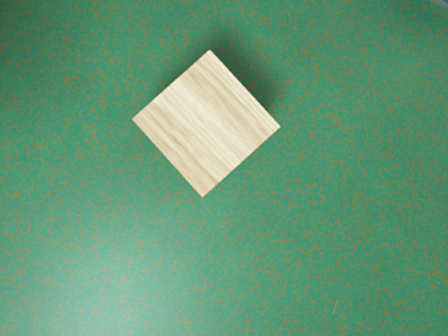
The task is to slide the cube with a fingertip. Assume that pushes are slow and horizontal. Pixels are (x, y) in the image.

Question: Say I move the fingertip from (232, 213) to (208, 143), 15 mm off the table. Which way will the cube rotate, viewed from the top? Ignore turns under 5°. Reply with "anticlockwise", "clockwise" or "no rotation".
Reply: no rotation
